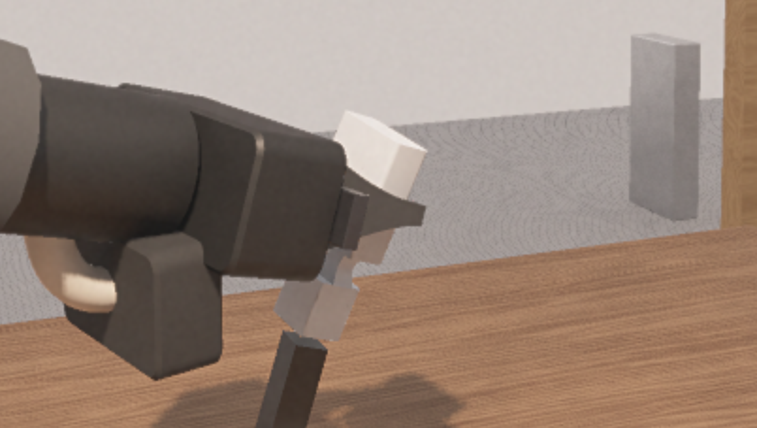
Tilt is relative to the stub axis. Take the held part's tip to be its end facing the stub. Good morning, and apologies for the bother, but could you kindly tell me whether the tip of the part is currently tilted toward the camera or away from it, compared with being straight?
Away

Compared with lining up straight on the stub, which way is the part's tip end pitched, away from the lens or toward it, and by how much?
Away from the lens, 3°

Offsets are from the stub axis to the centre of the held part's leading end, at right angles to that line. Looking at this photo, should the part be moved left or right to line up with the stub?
It should be moved right.

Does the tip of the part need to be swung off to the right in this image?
Yes.
